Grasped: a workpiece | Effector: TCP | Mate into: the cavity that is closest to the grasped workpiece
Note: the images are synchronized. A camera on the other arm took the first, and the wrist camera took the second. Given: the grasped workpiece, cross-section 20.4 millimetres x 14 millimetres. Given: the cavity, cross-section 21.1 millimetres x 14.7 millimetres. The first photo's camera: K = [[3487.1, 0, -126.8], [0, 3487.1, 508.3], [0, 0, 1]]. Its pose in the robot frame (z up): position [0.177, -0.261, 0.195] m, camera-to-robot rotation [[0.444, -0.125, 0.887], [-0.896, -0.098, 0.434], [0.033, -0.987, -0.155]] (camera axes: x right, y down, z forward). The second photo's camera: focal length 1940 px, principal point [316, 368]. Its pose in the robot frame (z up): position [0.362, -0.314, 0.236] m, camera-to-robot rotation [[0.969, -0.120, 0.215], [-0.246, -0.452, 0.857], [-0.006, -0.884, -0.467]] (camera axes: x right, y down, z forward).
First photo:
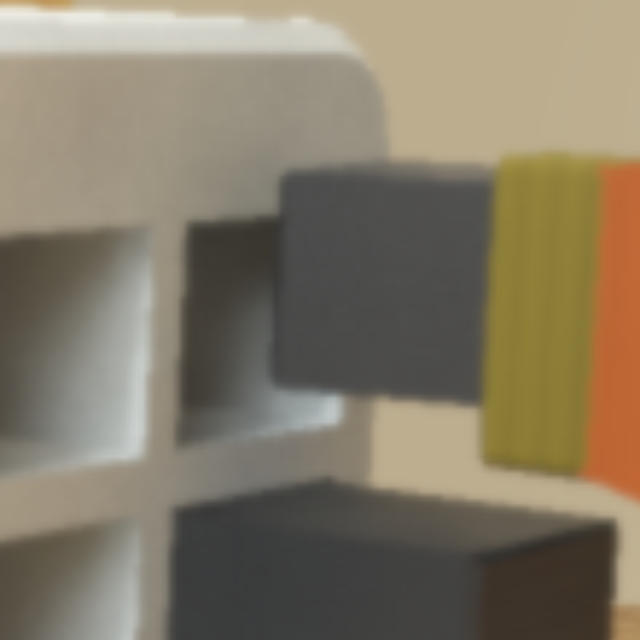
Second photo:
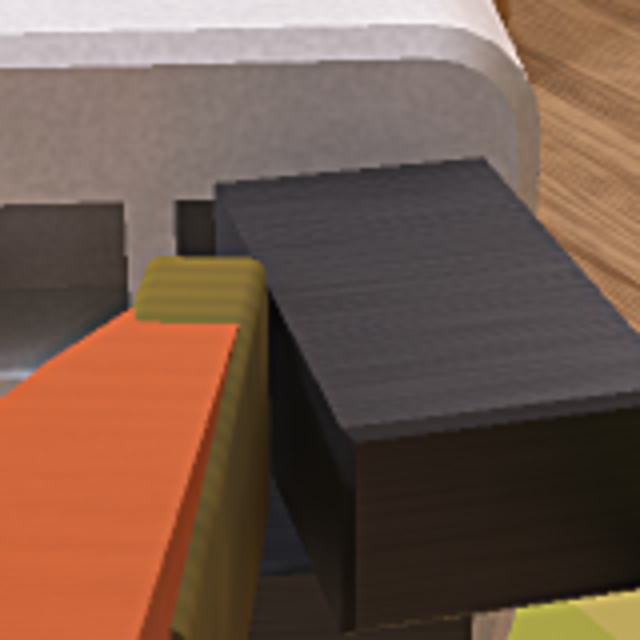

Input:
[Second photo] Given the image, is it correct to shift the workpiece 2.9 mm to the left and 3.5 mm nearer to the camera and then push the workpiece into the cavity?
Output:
No. That move goes the wrong way. Tilt the workpiece's rear end 10 degrees to the left, pivoting on its leading end. Shift the workpiece 2.9 mm to the left and 3.5 mm further from the camera. Then slide it straight in.

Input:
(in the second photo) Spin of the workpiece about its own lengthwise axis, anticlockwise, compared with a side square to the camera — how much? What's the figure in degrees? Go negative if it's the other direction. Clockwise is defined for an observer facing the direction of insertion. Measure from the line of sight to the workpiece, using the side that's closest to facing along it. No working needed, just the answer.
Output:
-29
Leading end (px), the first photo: [325, 270]
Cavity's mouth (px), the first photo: [265, 326]
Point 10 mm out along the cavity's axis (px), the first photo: [398, 340]
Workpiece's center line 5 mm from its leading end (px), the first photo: [397, 275]
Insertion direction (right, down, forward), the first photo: [-0.79, -0.12, 0.60]
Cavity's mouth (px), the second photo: [313, 284]
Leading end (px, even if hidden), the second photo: [348, 253]
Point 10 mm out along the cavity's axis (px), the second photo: [321, 343]
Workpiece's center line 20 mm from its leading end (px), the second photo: [424, 374]
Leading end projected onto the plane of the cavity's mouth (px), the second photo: [345, 237]
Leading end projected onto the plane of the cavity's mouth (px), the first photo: [287, 266]

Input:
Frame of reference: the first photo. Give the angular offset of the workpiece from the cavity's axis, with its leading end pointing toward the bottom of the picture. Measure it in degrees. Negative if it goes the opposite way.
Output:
1

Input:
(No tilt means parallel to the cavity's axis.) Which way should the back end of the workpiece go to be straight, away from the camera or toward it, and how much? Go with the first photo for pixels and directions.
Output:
Toward the camera, 10 degrees.

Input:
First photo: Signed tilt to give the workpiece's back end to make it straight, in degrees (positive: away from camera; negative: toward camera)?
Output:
-10°
